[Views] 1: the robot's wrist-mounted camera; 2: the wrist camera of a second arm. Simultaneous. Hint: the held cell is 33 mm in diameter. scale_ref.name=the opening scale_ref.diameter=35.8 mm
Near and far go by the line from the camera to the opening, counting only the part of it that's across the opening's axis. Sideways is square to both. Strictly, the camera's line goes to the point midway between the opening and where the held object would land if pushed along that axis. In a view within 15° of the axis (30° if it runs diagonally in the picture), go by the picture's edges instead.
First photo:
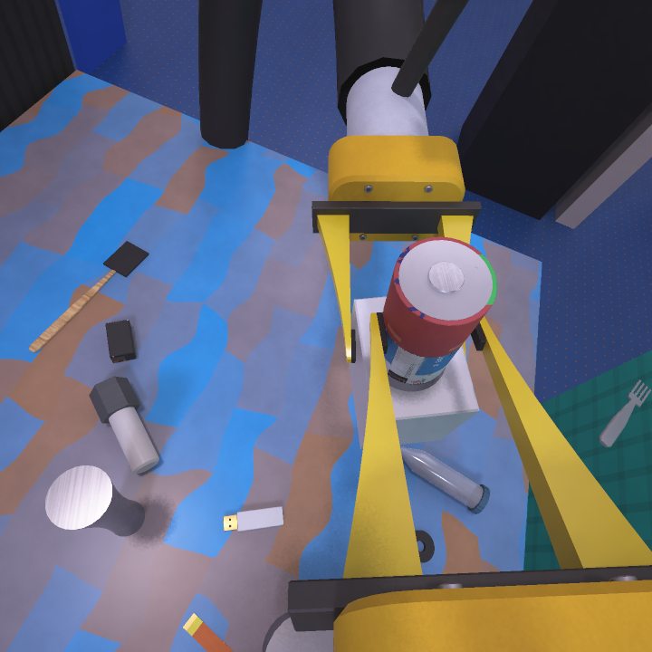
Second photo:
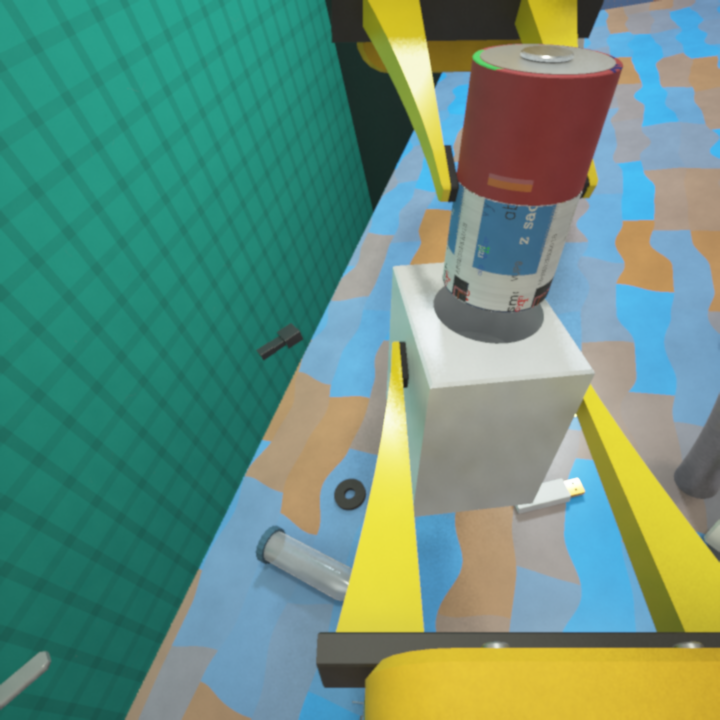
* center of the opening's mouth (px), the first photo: (408, 354)
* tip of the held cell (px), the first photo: (410, 349)
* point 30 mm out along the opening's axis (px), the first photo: (421, 328)
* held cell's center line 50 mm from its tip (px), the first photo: (437, 295)
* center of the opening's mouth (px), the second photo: (487, 307)
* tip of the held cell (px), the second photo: (494, 281)
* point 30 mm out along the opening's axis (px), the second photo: (506, 223)
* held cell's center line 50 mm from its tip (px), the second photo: (534, 110)
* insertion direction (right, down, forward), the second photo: [0.01, 0.72, 0.69]
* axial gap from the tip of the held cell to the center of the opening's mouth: 9.6 mm
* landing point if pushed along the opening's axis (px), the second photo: (489, 305)
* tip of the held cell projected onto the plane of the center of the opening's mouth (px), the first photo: (407, 356)

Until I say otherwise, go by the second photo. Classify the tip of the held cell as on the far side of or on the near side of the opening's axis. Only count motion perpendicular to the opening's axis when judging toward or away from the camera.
far side

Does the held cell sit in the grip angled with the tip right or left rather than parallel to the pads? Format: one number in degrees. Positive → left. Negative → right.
0

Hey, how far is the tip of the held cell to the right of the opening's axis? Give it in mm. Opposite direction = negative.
0.3
